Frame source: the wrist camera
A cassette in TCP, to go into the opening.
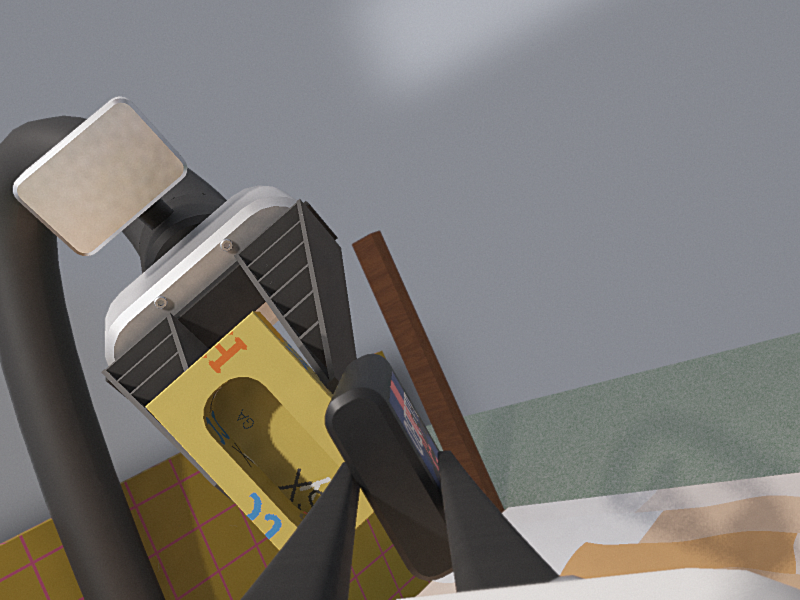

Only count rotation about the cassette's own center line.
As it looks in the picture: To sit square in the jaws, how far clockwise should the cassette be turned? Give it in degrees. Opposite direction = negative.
23

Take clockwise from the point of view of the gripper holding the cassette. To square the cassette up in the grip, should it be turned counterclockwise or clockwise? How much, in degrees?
Clockwise, 23°

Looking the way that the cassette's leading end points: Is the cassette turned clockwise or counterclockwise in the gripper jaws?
Counterclockwise

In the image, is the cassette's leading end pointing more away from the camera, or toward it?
Away
